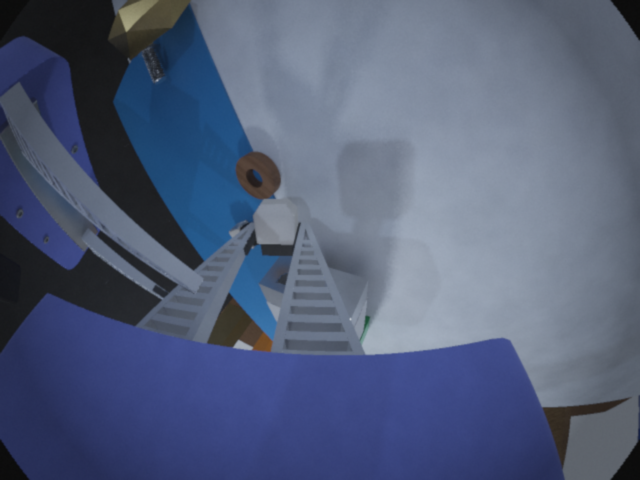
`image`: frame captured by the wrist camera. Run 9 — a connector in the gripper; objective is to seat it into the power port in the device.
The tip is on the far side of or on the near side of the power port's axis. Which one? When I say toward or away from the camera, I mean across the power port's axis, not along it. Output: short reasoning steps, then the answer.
Tip at (279, 251), power port at (293, 281)
Gap along the axis ≈ 25.8 mm
Pushed straight in, it lands at (288, 277)
Its miss has a component of 5.2 px to the far side
Scale that way ≈ 1.11 px/mm
Offset = 5.2 / 1.11 = 4.7 mm
Answer: far side

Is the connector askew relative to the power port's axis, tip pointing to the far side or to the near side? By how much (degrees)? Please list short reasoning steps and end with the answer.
If it were straight, the connector would be seen about 47° from end-on
It's seen about 57° from end-on
Its back end leans 57 - 47 = 10° to the far side, so its tip points to the near side
Answer: near side, 10°

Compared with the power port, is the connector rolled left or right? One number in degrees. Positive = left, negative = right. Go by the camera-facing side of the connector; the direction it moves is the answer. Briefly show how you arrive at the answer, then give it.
Across its tip, its midline runs from (264, 251) to (296, 251)
Matched to the power port, that would run from (267, 247) to (293, 255)
So it's rolled about 25° right
Answer: -25

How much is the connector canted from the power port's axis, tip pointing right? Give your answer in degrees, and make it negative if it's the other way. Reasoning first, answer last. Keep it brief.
Tip at (279, 251)
30 mm back along its center line: (275, 206)
If it were straight, that would be at (268, 212)
The difference has a component of 8.0 px right
At about 1.82 px/mm, that's 8.0 / 1.82 = 4.4 mm
Its back end leans asin(4.4 / 30) = 8° that way, so its tip points left
Answer: -8

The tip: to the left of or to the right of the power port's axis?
left

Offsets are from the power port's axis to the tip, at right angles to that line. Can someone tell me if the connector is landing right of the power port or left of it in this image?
It's landing left of it.
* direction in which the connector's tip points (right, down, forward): [0.01, 0.86, 0.51]
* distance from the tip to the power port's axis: 5.4 mm
